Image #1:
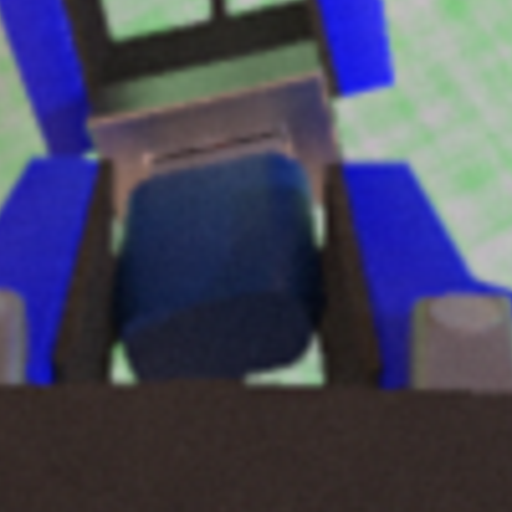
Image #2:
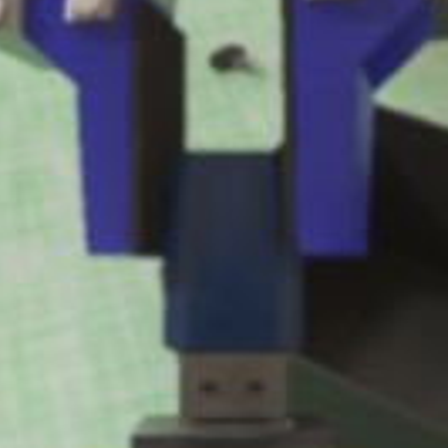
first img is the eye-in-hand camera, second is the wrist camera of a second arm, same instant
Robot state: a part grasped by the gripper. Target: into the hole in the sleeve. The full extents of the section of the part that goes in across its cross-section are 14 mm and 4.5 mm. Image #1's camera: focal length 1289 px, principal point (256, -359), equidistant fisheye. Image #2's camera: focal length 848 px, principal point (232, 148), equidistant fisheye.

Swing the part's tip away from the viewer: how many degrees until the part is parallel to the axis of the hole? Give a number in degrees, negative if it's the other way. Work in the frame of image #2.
0

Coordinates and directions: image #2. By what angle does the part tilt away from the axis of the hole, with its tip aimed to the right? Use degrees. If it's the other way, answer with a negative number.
0

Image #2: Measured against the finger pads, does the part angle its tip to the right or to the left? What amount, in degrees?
0 degrees

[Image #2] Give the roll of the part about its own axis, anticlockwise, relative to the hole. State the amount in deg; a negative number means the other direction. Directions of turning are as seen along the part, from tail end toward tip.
0
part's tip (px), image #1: (220, 167)
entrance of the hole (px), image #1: (220, 164)
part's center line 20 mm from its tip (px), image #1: (218, 256)
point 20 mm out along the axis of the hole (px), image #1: (218, 252)
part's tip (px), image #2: (232, 417)
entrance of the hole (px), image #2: (232, 422)
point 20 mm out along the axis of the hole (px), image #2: (232, 273)
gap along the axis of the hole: 1 mm
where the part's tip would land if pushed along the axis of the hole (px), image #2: (232, 422)
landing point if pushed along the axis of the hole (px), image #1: (220, 164)
